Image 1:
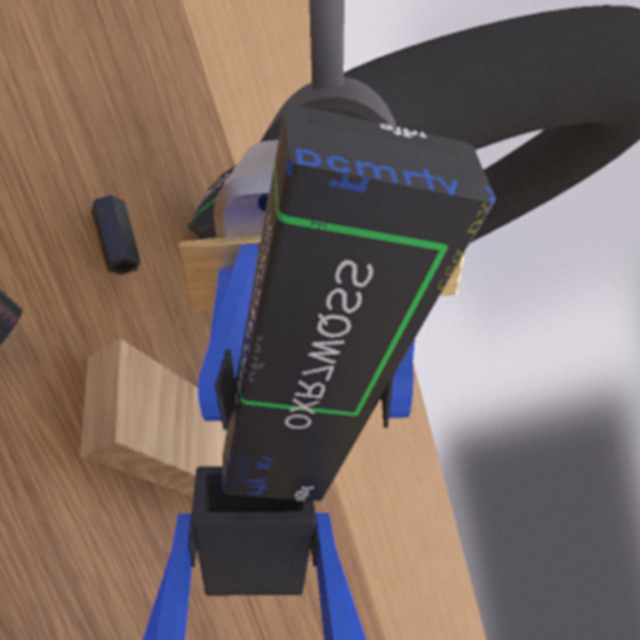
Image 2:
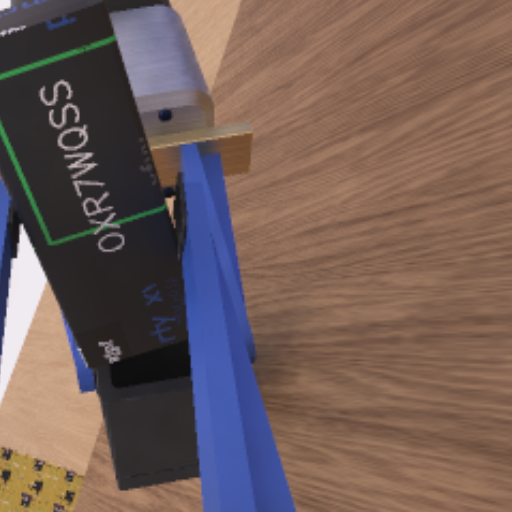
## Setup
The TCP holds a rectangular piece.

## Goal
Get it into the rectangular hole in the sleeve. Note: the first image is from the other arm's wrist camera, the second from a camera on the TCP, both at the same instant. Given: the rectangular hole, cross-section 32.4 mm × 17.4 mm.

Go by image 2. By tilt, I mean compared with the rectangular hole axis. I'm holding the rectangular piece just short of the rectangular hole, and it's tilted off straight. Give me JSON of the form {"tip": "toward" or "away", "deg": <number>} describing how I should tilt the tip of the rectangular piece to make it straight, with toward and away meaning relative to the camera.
{"tip": "away", "deg": 8.4}
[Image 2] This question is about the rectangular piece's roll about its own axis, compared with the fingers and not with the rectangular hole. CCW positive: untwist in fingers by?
-6.7°
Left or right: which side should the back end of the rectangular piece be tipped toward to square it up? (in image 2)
Right
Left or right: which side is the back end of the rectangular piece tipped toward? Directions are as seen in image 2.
Left
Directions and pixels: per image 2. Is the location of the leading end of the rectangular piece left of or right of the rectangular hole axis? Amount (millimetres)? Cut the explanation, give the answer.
left, 6.2 mm
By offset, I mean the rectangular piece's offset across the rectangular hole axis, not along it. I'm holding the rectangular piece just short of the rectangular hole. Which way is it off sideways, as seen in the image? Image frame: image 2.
Left.
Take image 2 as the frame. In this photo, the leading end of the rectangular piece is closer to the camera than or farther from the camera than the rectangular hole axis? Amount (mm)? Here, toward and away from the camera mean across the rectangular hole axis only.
farther, 0.9 mm
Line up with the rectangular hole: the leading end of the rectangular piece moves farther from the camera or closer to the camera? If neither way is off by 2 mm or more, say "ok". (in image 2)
ok
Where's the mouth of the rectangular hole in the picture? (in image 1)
(253, 491)
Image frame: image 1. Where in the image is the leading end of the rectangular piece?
(272, 474)
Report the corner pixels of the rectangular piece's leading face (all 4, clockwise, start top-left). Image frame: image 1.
(222, 448), (319, 456), (323, 501), (221, 494)
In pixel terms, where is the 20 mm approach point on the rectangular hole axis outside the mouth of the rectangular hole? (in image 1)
(253, 448)
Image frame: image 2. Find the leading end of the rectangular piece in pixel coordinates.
(141, 329)
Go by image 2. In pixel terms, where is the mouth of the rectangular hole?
(166, 351)
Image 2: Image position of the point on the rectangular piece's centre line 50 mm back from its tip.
(83, 175)
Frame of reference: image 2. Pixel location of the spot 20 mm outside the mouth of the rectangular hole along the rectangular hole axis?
(162, 305)
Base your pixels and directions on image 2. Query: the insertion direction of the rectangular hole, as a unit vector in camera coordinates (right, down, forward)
[0.10, 0.74, 0.66]
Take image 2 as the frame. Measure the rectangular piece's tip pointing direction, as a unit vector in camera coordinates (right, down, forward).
[0.29, 0.80, 0.53]
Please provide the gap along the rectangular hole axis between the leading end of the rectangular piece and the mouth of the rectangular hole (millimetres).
9.9 mm
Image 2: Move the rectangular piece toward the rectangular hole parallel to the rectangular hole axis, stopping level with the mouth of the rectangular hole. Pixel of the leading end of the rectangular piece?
(143, 351)
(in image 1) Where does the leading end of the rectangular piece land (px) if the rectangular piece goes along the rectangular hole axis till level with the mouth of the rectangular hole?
(272, 495)
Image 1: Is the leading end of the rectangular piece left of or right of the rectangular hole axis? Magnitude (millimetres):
right, 6.2 mm
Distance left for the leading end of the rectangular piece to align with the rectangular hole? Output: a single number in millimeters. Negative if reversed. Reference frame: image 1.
+6.2
